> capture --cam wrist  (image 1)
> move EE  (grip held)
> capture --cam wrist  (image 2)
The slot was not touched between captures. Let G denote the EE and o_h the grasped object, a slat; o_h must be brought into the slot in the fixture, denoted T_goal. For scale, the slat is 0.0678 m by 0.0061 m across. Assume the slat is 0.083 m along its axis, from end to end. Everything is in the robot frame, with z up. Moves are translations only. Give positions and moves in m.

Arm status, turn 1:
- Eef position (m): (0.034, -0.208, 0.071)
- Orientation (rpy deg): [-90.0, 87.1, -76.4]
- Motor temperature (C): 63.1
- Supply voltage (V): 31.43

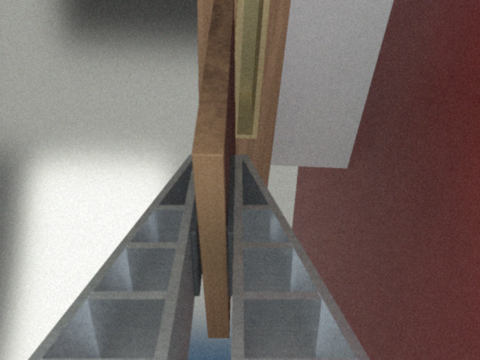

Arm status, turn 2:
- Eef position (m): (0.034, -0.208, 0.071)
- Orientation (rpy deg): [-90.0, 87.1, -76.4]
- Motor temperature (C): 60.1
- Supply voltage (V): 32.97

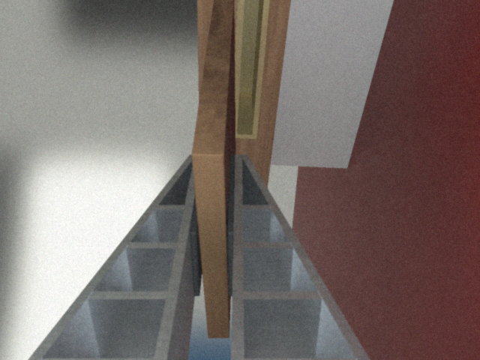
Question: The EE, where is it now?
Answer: (0.034, -0.208, 0.071)
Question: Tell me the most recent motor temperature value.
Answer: 60.1 C
